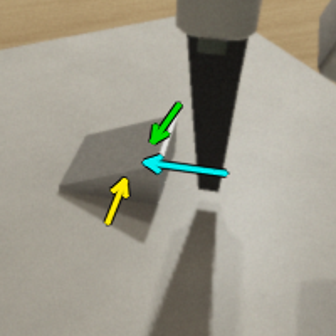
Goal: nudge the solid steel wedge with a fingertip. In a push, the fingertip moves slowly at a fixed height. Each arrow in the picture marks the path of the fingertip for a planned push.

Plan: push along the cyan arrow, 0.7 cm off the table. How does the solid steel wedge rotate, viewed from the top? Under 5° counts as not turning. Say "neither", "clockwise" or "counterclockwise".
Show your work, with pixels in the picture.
The push goes from (225, 173) to (146, 162).
In the picture, it goes mostly left.
The center of mass is at (132, 159).
The push's line passes through the center of mass.
Pushing left, through the center of mass, slides it with almost no turn.
Answer: neither
